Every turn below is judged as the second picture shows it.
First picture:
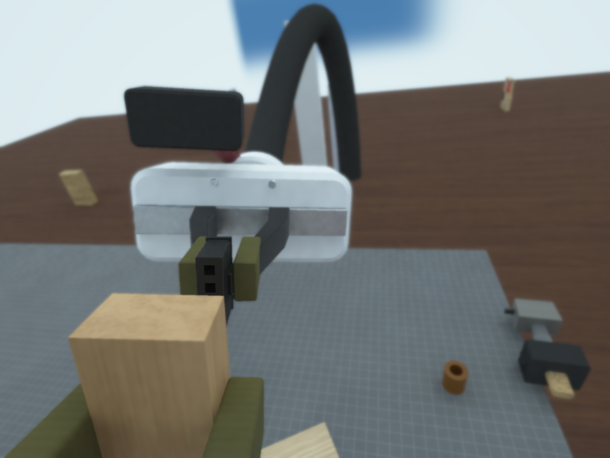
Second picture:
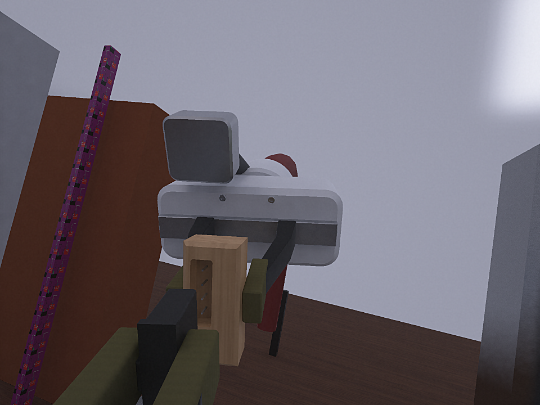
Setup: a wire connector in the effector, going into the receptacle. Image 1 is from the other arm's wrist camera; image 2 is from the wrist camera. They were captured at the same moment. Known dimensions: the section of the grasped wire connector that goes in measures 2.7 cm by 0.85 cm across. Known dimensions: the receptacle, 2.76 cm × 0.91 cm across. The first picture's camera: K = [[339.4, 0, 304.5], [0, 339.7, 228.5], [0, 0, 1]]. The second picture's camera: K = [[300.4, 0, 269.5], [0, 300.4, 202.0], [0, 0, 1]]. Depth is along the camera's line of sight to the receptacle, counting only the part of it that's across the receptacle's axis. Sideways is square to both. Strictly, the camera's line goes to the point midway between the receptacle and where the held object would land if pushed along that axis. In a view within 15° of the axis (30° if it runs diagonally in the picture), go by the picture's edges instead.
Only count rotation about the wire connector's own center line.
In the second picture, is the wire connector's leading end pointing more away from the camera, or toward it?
away
